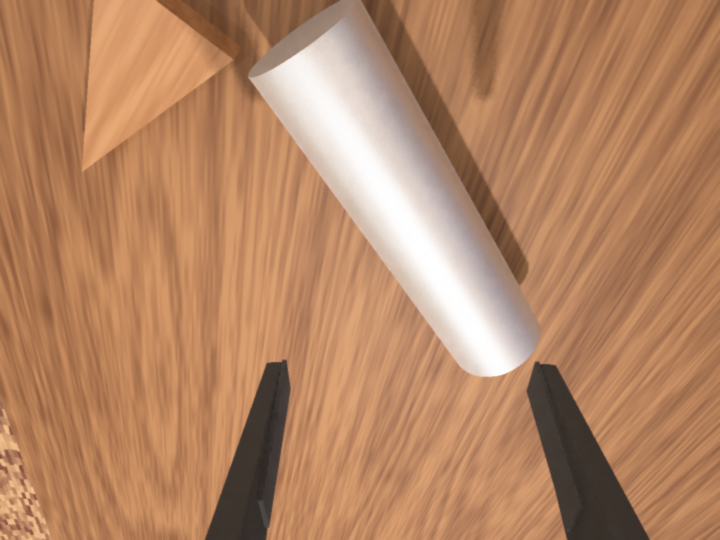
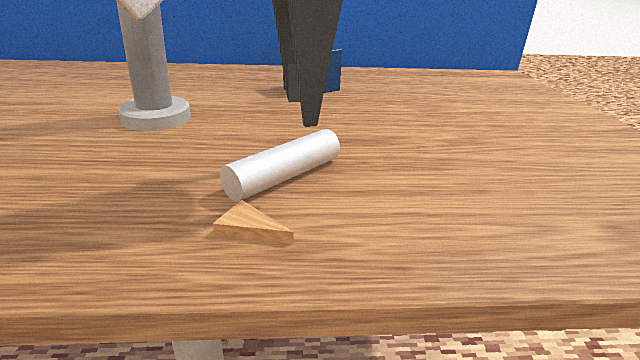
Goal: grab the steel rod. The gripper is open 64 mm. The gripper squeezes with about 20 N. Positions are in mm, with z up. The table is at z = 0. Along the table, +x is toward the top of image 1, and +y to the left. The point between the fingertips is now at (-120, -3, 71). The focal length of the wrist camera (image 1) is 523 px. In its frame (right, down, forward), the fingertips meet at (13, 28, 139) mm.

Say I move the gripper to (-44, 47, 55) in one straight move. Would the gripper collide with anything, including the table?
No
